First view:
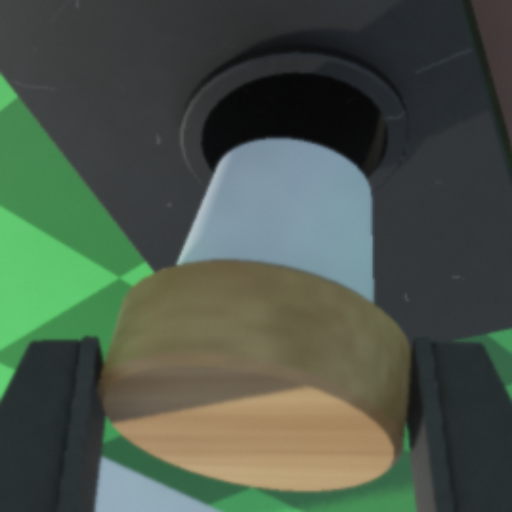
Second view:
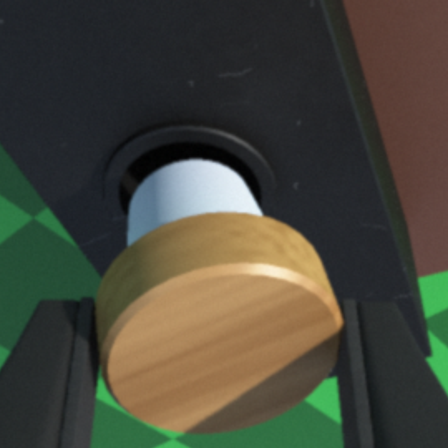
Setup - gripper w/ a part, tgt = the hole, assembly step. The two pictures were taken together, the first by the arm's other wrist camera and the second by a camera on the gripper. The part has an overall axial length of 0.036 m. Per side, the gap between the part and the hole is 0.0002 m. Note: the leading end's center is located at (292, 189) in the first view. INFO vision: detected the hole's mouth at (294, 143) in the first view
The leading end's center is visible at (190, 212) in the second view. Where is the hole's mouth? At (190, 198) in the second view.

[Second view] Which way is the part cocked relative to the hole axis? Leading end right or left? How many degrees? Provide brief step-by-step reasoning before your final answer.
Leading end at (190, 212)
30 mm back along its center line: (219, 333)
If it were straight, that would be at (185, 348)
The difference has a component of 32.4 px right
At about 6.54 px/mm, that's 32.4 / 6.54 = 5.0 mm
Its back end leans asin(5.0 / 30) = 10° that way, so its leading end points left
Answer: 10° left

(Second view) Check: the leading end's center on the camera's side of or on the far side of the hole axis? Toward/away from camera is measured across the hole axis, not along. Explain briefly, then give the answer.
The second view: leading end at (190, 212), hole at (190, 198)
The first view: leading end at (292, 189), hole at (294, 143)
Let g be the gap along the axis, d the offset away from the second view's camera, and s the offset to the right in the second view
s ≈ 0.2 mm
In the second view it looks 2.4 mm out along the axis: 0.68 g + 0.73 d = 2.4
In the first view it looks 6.3 mm out along the axis: 0.71 g - 0.7 d - 0.07 s = 6.3
Solving: g = 6.3 mm, d = -2.6 mm
Answer: Camera's side

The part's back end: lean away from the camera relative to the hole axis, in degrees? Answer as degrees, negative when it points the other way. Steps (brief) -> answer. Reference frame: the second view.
Leading end at (190, 212)
30 mm back along its center line: (219, 333)
If it were straight, that would be at (185, 348)
The difference has a component of 13.4 px towards the camera
At about 3.96 px/mm, that's 13.4 / 3.96 = 3.4 mm
Its back end leans asin(3.4 / 30) = 7° that way, so its leading end points away from the camera
Answer: -7

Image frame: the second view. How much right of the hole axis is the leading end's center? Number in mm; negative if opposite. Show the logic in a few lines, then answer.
Leading end at (190, 212), hole at (190, 198)
Gap along the axis ≈ 6.3 mm
Pushed straight in, it lands at (191, 187)
Its miss has a component of 1.0 px right
Scale that way ≈ 5.49 px/mm
Offset = 1.0 / 5.49 = 0.2 mm
Answer: +0.2
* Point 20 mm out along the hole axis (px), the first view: (298, 256)
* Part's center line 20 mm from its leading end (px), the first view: (268, 315)
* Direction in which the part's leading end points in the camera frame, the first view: [0.18, -0.80, 0.58]
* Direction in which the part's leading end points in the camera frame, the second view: [-0.18, -0.71, 0.68]
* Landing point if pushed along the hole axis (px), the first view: (291, 156)

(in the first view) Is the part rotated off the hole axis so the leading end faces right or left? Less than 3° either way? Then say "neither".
Right
